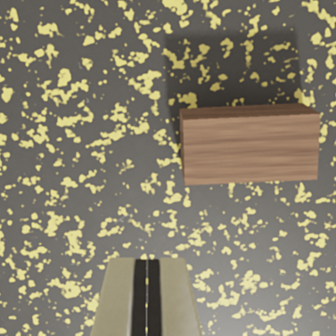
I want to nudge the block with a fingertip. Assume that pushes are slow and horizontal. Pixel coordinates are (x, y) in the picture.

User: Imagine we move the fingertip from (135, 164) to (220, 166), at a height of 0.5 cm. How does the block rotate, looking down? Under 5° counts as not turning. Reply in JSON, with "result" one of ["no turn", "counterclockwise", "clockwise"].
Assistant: {"result": "counterclockwise"}
